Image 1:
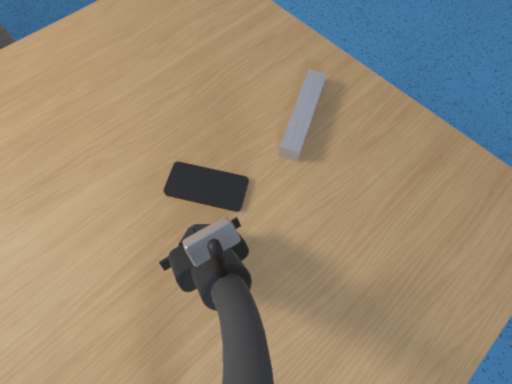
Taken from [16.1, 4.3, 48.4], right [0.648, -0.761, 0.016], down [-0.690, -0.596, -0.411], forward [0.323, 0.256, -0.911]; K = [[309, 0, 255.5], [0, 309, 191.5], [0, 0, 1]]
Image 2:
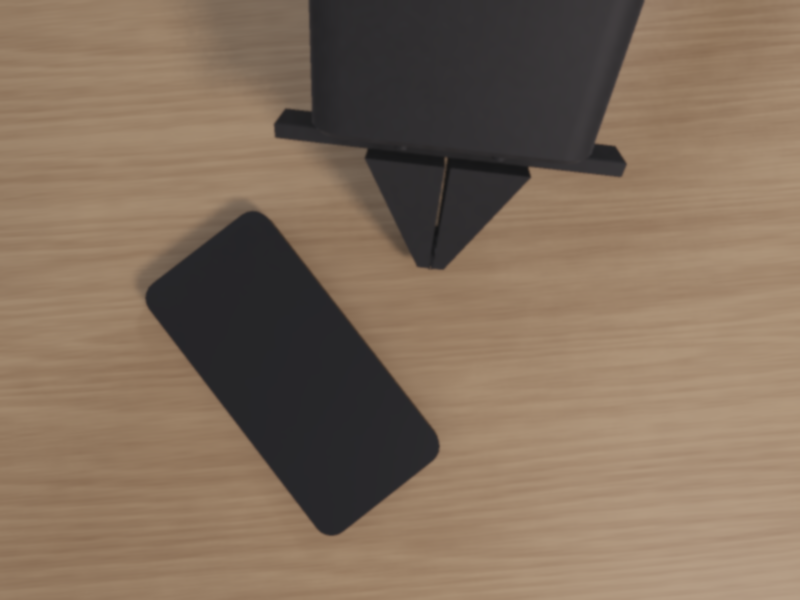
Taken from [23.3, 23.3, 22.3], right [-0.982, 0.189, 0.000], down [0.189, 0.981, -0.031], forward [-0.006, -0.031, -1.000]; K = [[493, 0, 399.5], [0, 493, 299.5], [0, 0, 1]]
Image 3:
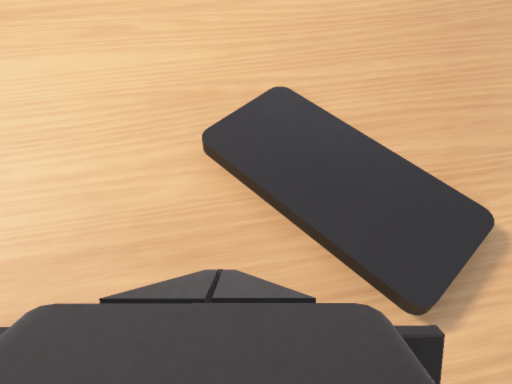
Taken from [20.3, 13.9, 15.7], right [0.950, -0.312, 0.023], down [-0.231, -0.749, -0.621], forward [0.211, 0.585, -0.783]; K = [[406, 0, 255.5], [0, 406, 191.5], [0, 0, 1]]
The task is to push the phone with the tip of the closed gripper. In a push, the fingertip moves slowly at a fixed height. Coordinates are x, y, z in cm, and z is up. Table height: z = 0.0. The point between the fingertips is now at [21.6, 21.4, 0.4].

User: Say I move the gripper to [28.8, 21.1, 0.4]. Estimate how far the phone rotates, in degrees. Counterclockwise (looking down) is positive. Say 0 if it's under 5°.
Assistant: 18

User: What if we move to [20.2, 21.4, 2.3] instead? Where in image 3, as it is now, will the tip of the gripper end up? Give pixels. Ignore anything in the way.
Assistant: [181, 265]

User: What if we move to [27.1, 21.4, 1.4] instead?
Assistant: [347, 231]
